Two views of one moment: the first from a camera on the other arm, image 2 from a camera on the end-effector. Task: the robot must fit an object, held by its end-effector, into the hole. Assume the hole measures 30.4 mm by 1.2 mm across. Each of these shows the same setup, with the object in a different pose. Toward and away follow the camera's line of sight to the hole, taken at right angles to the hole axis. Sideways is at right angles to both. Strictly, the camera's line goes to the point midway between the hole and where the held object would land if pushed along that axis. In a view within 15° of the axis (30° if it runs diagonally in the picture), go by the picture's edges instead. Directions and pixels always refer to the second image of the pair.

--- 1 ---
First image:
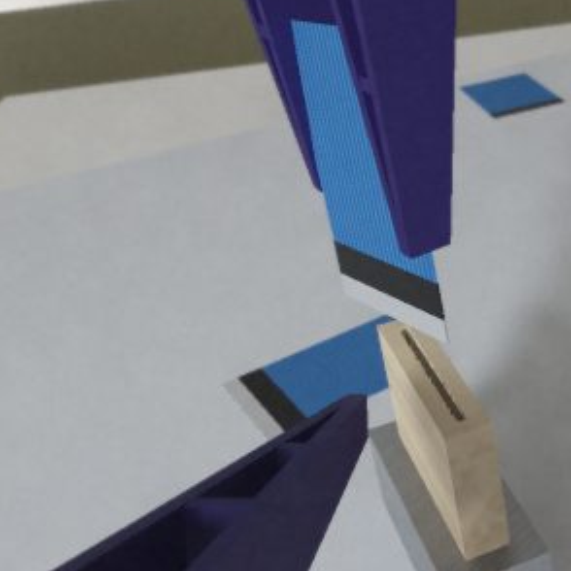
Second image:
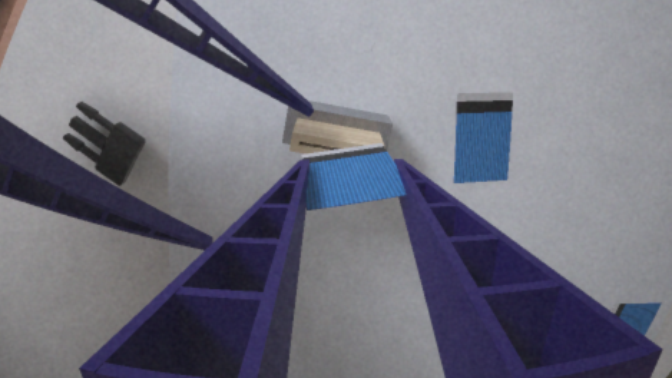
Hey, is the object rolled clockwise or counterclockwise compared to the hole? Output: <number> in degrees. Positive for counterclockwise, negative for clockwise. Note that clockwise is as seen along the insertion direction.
+17

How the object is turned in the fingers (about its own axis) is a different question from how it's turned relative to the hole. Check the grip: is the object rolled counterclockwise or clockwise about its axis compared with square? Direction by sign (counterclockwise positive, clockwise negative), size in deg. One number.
+7
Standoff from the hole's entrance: 11.3 mm

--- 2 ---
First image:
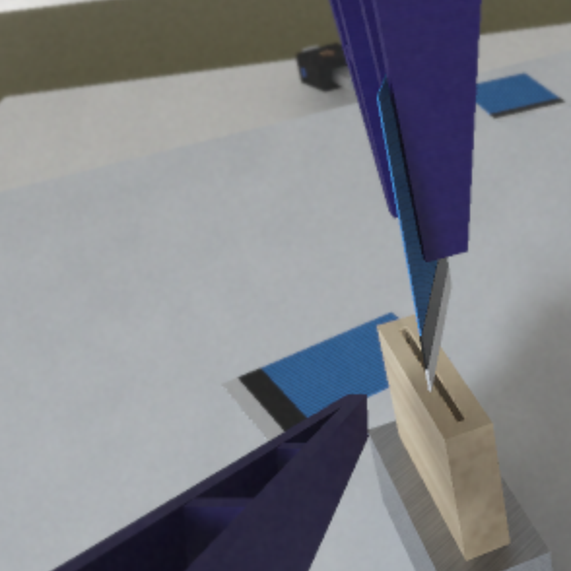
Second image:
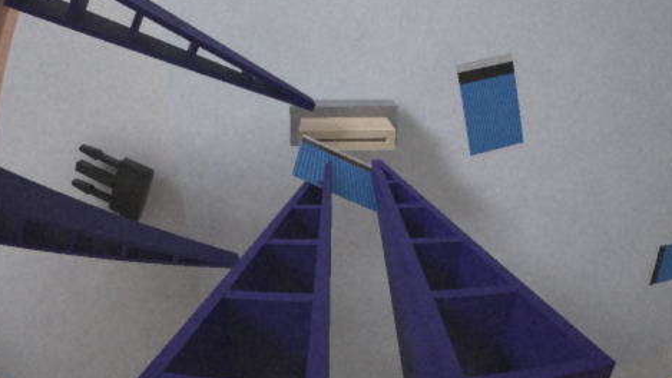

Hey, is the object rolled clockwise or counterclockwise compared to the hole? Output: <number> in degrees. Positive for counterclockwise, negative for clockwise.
-25

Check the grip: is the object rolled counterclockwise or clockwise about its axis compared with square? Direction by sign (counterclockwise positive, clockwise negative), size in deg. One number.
-25
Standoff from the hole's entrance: 8.0 mm

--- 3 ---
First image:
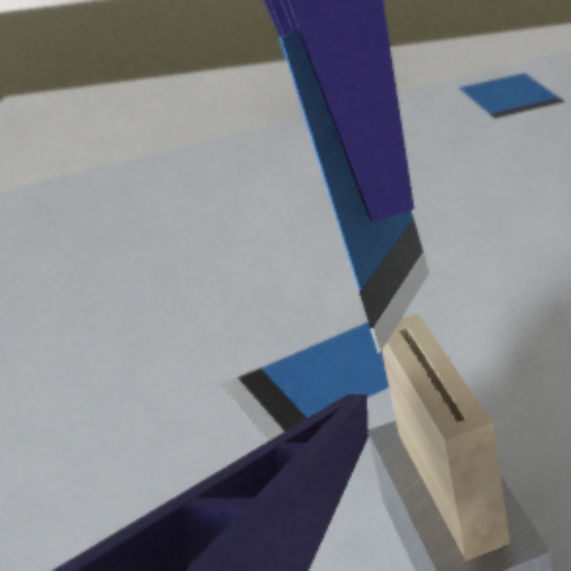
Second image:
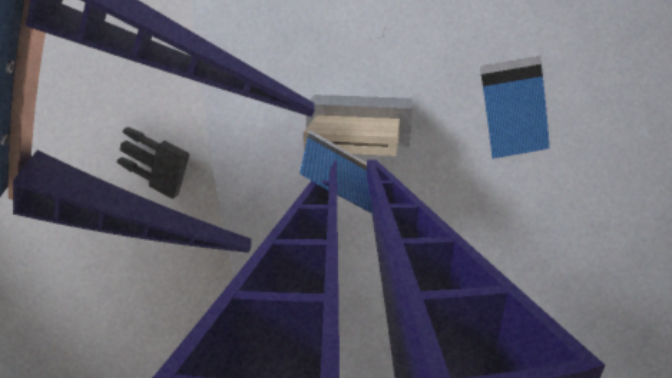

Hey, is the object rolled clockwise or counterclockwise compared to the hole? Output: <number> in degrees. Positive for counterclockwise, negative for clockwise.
-31

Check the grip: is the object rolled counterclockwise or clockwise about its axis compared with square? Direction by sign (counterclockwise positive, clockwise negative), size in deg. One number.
-31
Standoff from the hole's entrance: 12.6 mm

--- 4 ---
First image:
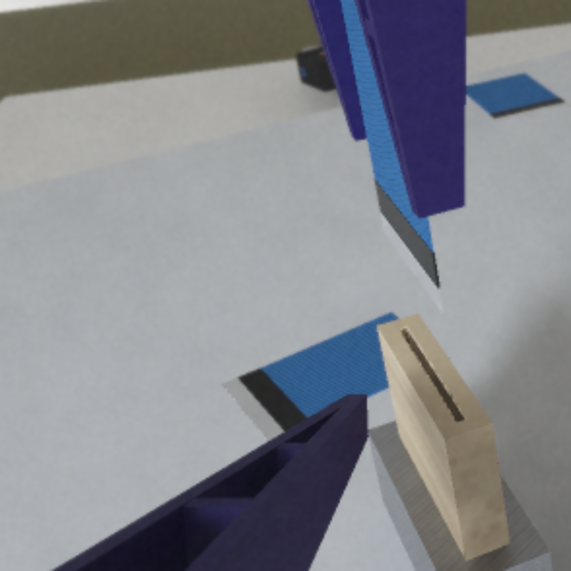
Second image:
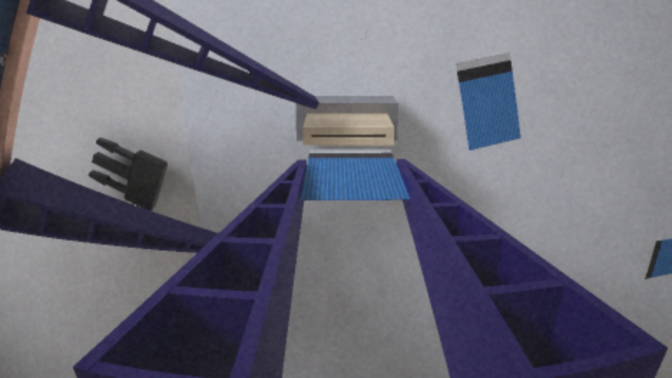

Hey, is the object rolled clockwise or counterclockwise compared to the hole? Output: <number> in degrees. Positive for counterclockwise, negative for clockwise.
0

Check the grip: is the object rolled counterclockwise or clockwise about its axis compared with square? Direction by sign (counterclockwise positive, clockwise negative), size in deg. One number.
0
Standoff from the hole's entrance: 19.3 mm

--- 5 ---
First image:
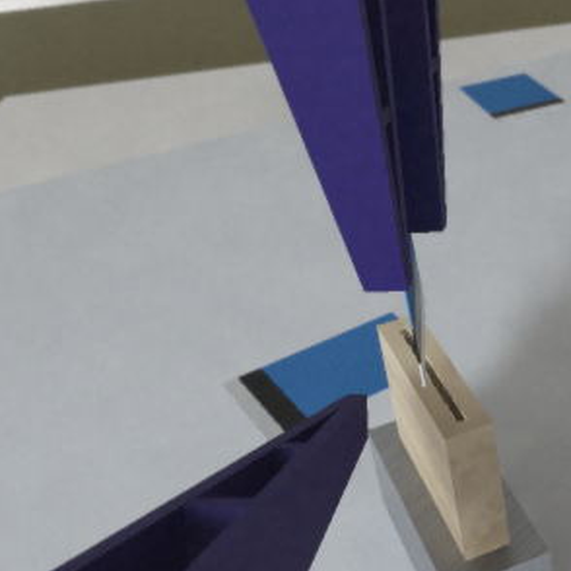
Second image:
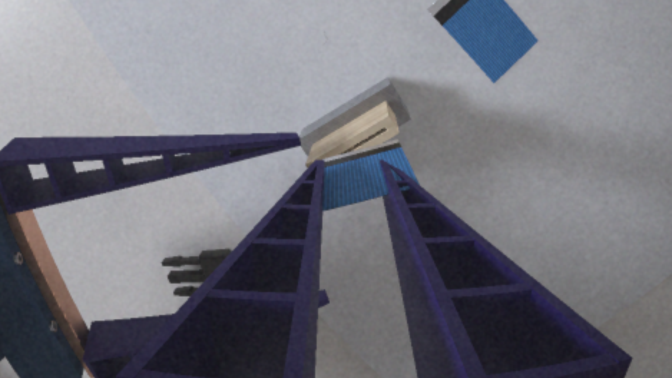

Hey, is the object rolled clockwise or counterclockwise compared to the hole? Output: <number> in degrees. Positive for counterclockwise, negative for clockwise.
-17

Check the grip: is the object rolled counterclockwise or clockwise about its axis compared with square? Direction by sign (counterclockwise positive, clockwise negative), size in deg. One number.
+15
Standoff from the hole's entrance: 4.0 mm
